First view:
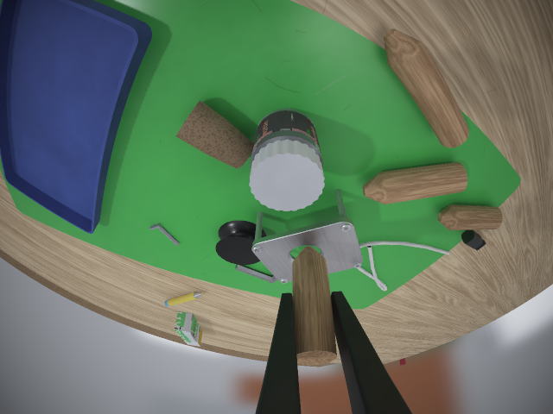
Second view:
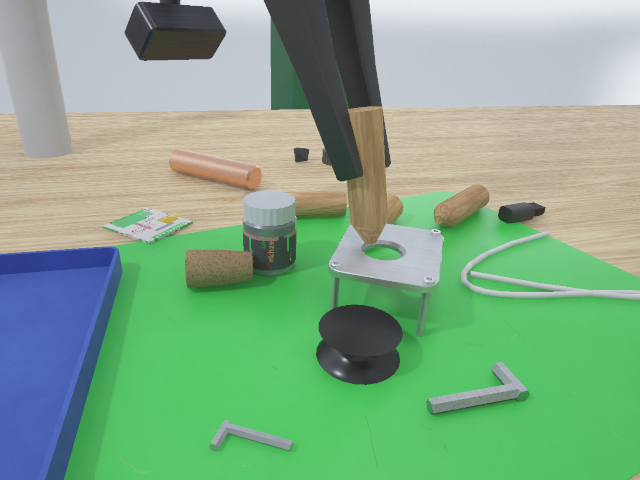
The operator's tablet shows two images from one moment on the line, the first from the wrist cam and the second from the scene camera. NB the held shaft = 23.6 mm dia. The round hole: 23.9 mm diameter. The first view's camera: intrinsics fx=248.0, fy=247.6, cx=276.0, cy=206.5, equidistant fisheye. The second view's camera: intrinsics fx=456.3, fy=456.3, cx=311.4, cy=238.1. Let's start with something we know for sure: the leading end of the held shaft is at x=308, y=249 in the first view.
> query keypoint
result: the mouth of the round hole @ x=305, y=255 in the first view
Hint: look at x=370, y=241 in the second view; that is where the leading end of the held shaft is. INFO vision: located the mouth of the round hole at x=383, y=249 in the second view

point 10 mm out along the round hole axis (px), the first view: x=306, y=267
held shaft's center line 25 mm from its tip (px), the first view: x=310, y=276
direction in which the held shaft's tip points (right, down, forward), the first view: [0.04, -0.58, 0.81]
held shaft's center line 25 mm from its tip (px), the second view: x=367, y=204
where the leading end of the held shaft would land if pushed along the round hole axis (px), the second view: x=370, y=244
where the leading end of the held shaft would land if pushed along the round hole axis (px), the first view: x=308, y=248

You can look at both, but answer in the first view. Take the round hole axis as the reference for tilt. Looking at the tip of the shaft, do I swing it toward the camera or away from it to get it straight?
Toward

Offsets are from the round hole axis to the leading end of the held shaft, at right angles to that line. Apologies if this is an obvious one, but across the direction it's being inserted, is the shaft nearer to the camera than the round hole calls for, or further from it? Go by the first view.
nearer

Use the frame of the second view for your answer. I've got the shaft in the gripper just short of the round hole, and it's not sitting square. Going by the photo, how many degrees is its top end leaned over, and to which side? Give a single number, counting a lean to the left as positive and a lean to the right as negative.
9°

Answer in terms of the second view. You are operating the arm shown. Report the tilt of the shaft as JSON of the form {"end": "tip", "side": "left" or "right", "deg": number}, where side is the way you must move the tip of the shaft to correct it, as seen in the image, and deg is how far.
{"end": "tip", "side": "left", "deg": 9}

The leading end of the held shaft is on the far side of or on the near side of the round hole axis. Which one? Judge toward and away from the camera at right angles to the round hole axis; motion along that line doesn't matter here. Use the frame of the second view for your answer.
far side

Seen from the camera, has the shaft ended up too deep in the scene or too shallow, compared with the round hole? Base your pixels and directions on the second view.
Too deep
